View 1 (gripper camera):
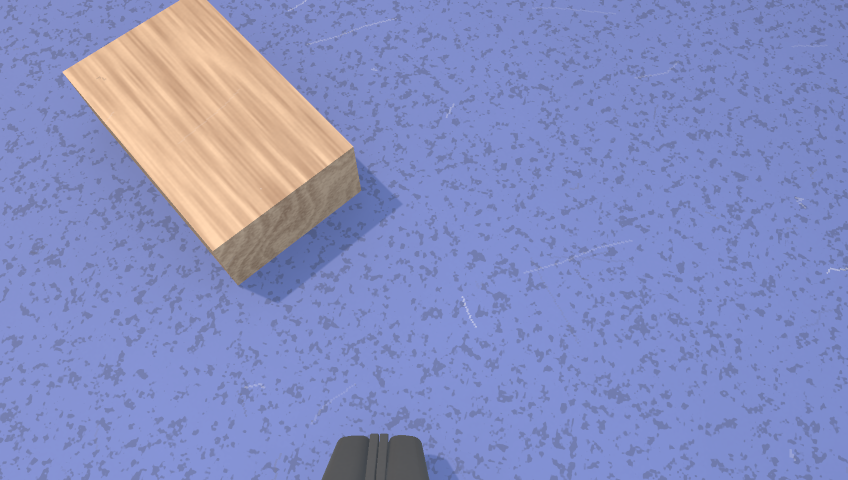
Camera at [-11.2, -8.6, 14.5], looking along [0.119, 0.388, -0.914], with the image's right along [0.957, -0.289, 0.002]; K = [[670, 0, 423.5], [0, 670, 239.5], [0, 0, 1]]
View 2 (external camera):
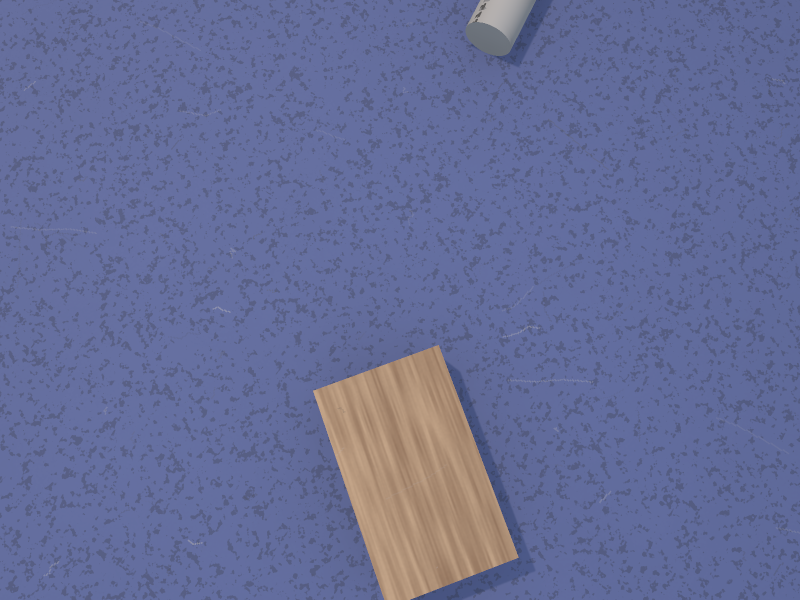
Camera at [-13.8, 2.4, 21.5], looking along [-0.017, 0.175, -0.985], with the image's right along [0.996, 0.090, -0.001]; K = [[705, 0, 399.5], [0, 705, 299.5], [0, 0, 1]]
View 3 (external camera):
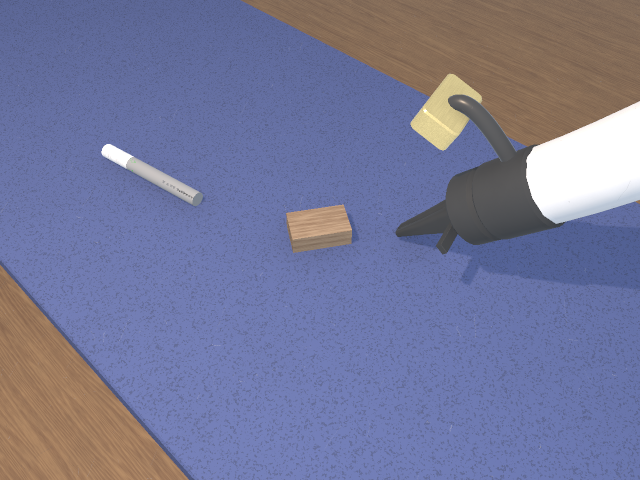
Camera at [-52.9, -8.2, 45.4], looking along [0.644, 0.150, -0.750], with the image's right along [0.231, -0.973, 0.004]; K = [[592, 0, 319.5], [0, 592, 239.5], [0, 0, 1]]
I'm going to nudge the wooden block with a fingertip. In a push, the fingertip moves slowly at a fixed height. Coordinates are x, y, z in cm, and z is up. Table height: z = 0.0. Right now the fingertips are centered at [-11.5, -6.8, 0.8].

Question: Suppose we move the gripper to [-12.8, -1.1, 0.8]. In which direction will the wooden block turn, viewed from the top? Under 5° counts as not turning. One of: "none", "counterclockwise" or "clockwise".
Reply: none
